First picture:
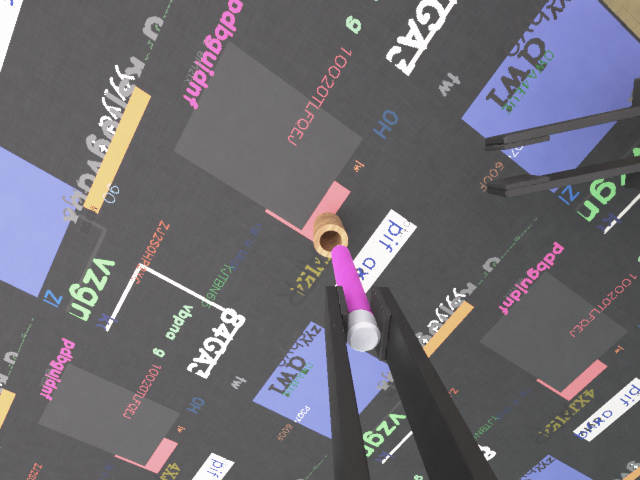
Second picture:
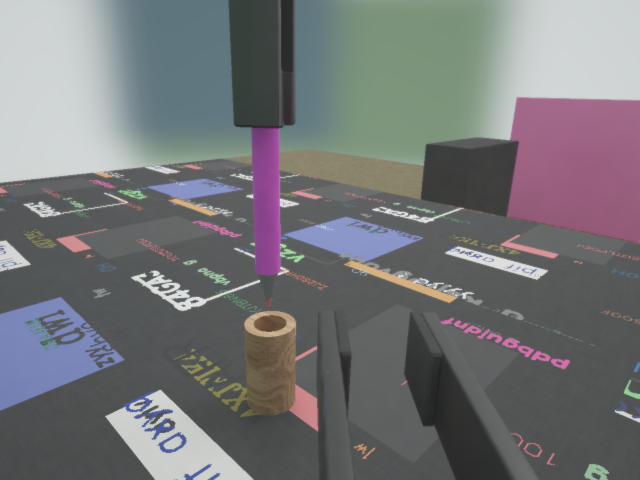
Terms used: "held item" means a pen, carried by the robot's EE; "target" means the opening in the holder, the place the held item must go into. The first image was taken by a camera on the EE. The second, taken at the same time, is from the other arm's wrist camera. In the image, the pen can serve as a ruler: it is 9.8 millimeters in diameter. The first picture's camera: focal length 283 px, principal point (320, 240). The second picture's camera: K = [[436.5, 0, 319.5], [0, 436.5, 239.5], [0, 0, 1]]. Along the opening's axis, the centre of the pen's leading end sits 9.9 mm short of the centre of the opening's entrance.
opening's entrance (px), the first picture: (330, 241)
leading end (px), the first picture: (337, 245)
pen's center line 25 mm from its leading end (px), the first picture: (342, 260)
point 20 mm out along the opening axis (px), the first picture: (333, 251)
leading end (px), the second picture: (268, 305)
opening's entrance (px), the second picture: (270, 323)
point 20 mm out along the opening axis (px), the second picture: (269, 279)
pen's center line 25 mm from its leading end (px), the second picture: (267, 247)
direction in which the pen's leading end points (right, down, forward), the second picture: [-0.02, 0.95, 0.32]
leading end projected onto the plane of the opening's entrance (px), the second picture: (269, 327)
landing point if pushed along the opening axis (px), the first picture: (336, 240)
